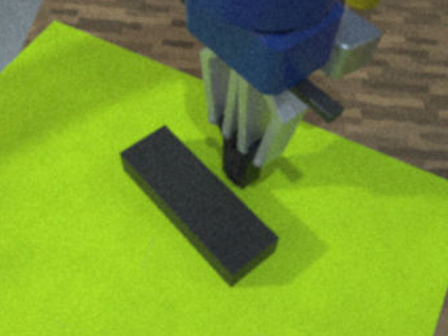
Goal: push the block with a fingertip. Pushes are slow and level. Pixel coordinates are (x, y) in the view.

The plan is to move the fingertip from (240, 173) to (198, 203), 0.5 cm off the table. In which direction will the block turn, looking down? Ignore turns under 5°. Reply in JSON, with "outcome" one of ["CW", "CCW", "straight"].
{"outcome": "straight"}
